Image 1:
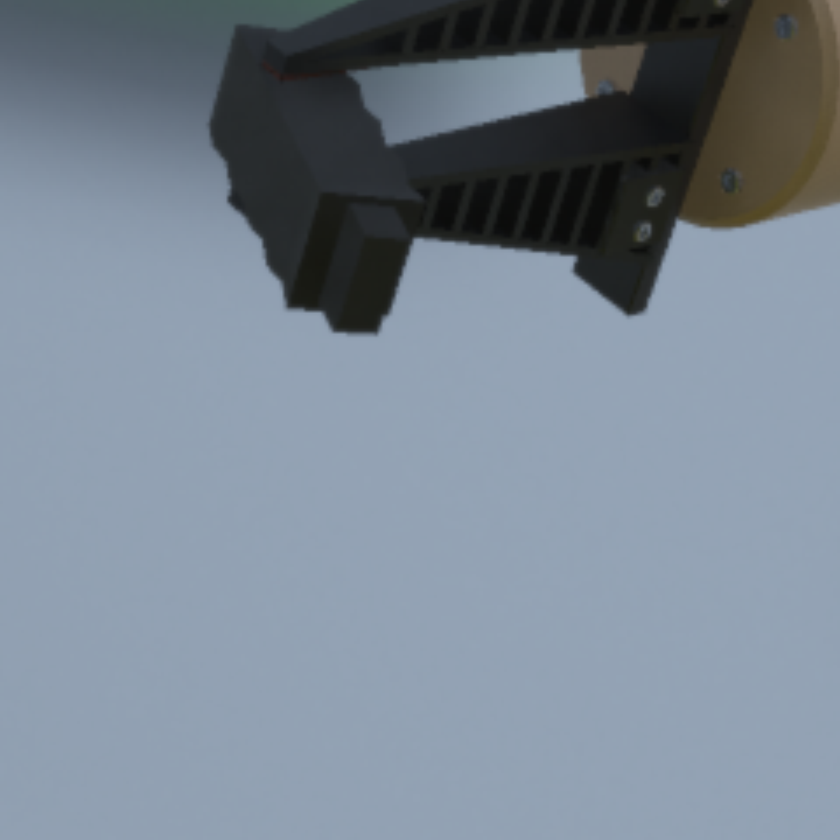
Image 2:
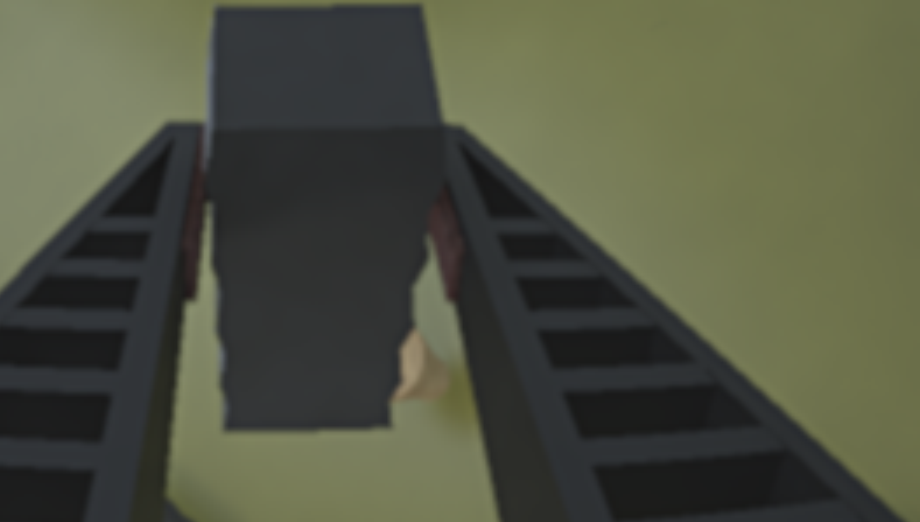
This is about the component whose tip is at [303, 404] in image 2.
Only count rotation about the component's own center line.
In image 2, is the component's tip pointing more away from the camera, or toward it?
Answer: Away
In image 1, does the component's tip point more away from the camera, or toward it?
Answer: Toward
